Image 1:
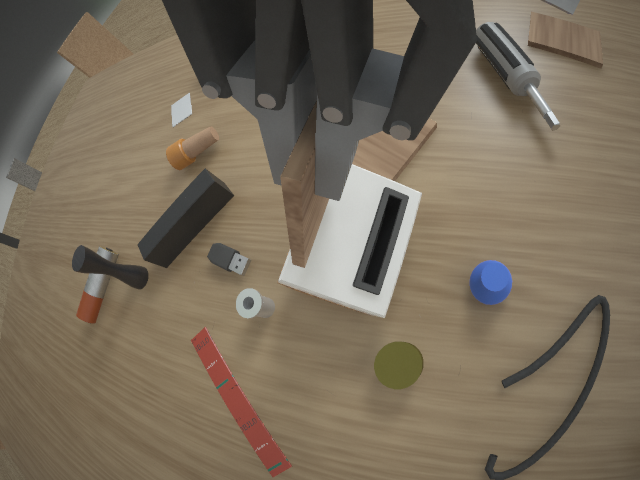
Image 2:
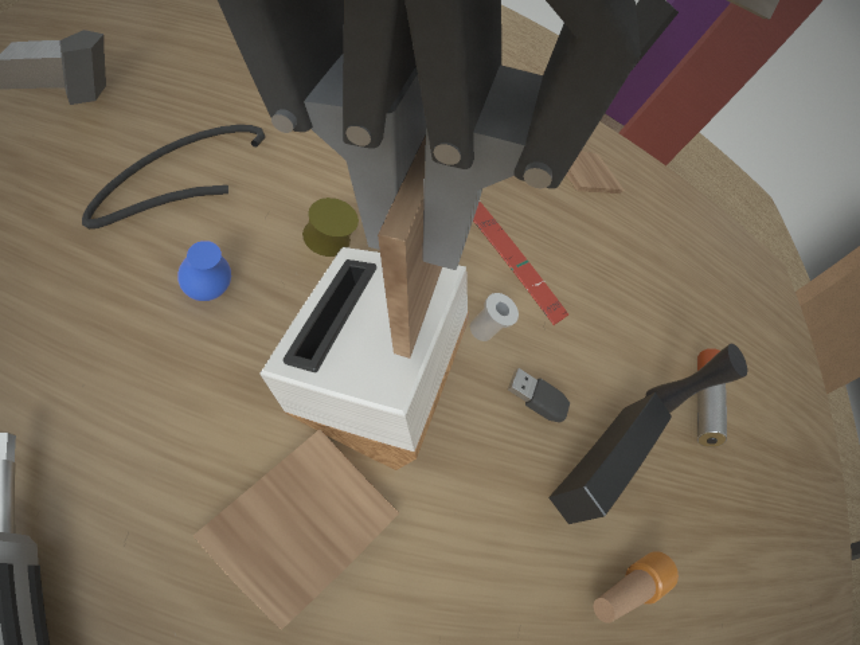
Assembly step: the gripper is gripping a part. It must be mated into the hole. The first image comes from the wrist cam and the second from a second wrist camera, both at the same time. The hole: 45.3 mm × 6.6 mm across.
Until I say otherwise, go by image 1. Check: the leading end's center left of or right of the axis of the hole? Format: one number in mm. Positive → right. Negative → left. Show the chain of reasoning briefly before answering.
Leading end at [314, 221], hole at [383, 239]
Gap along the axis ≈ 8.7 mm
Pushed straight in, it lands at [312, 225]
Its miss has a component of 70.4 px left
Scale that way ≈ 2.06 px/mm
Offset = 70.4 / 2.06 = 34.2 mm
Final answer: -34.2

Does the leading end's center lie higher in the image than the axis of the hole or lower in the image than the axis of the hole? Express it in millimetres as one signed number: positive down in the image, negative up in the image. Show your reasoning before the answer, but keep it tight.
Leading end at [314, 221], hole at [383, 239]
Gap along the axis ≈ 8.7 mm
Pushed straight in, it lands at [312, 225]
Its miss has a component of 12.2 px up in the image
Scale that way ≈ 2.08 px/mm
Offset = 12.2 / 2.08 = 5.9 mm
Final answer: -5.9

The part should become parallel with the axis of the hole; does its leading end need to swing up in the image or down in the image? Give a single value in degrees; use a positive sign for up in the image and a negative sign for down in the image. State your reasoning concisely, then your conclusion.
Leading end at [314, 221]
20 mm back along its center line: [315, 198]
If it were straight, that would be at [320, 211]
The difference has a component of 13.7 px up in the image
At about 2.49 px/mm, that's 13.7 / 2.49 = 5.5 mm
Its rear end leans asin(5.5 / 20) = 16° that way, so its leading end points down in the image
Final answer: 16
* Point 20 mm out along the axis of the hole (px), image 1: [397, 232]
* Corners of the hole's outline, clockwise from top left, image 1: [389, 194], [401, 199], [375, 285], [362, 281]
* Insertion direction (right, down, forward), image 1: [-0.11, 0.13, 0.99]
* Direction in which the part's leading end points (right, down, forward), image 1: [-0.01, 0.40, 0.92]
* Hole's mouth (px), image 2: [331, 308]
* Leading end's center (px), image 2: [423, 296]
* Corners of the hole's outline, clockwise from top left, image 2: [350, 265], [364, 267], [310, 358], [294, 354]
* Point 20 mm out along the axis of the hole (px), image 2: [317, 267]
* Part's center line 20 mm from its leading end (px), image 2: [424, 264]
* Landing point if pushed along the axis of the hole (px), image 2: [425, 313]
